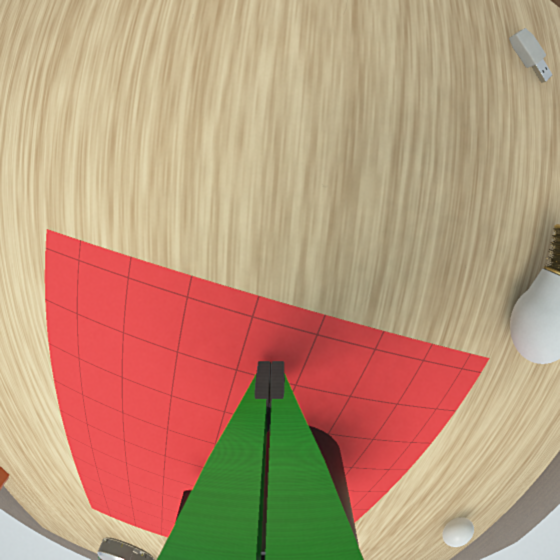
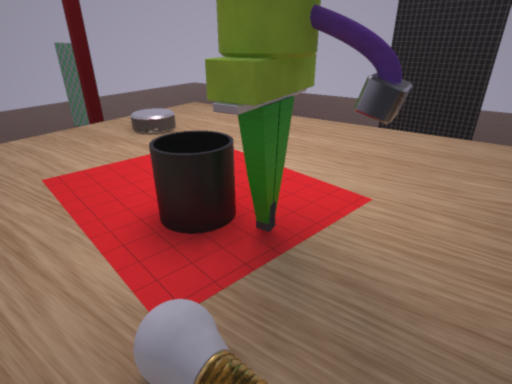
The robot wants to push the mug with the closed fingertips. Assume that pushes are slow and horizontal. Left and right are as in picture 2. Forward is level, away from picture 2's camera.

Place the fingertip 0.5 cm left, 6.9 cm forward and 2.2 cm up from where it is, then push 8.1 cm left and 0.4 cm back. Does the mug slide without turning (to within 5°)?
No
